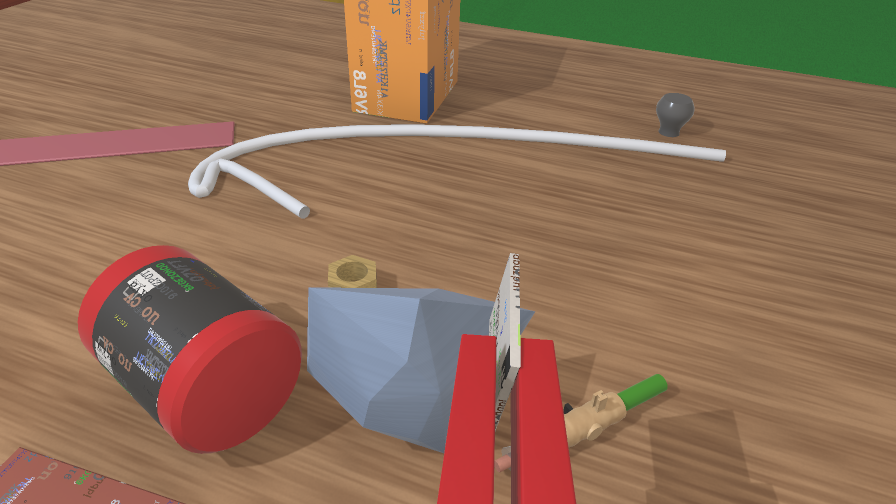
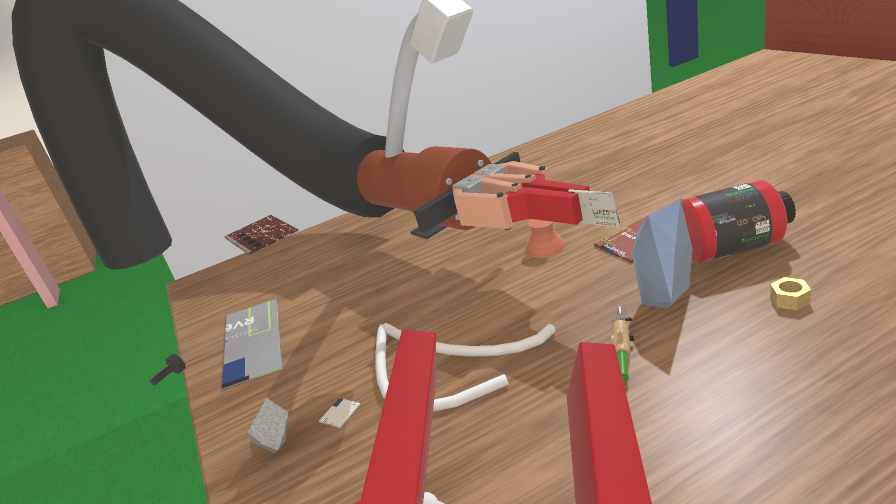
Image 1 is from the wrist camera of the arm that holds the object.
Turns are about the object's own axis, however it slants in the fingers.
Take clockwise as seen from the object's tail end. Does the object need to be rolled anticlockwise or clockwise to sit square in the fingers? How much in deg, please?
8° anticlockwise

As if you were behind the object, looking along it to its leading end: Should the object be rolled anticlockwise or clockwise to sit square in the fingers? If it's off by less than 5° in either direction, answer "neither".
anticlockwise

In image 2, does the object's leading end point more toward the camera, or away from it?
toward

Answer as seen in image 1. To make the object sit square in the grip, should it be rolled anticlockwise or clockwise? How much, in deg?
8° anticlockwise
